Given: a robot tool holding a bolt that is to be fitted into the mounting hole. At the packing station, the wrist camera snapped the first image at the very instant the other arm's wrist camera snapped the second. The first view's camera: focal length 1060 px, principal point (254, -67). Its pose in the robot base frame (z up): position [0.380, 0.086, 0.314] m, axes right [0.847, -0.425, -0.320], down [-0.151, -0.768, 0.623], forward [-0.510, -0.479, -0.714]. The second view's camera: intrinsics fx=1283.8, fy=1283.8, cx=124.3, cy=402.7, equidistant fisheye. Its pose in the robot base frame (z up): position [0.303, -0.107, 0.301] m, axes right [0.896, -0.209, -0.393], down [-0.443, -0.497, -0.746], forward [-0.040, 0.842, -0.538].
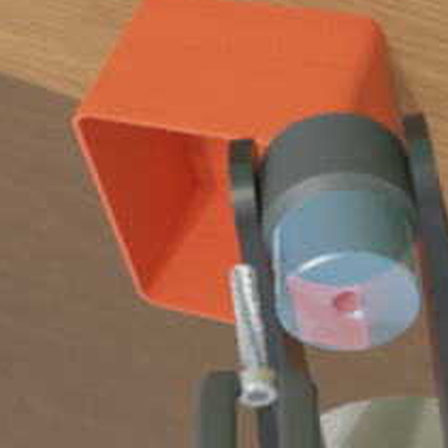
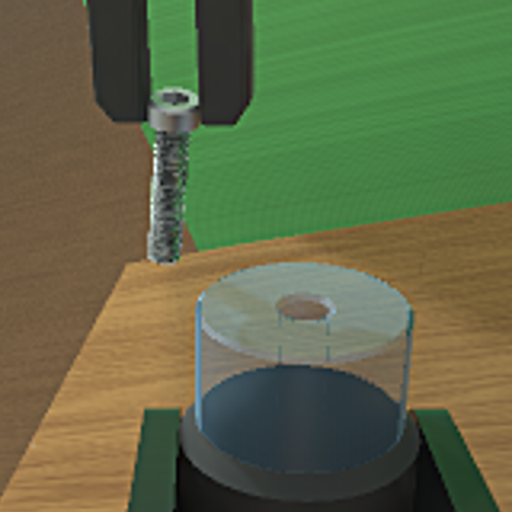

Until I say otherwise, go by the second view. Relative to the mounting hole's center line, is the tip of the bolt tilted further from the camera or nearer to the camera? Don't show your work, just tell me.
Further

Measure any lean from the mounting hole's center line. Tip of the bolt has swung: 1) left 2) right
1

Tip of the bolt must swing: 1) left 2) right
2

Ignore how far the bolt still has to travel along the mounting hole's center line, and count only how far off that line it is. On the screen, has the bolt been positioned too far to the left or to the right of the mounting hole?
It has been positioned too far to the left.

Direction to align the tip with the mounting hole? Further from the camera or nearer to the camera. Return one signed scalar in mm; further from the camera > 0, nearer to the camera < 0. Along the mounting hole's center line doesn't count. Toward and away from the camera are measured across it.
-8.8

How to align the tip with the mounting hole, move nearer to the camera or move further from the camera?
Nearer
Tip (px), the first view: (242, 271)
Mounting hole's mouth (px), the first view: (349, 305)
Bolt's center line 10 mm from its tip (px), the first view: (252, 348)
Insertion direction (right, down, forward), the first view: [-0.02, -0.52, 0.85]
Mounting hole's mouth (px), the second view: (305, 306)
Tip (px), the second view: (164, 256)
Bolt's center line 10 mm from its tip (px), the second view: (171, 158)
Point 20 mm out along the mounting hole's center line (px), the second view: (313, 73)
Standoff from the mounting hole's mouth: 0.4 mm
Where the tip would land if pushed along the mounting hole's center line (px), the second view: (164, 260)
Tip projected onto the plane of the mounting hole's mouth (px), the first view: (242, 268)
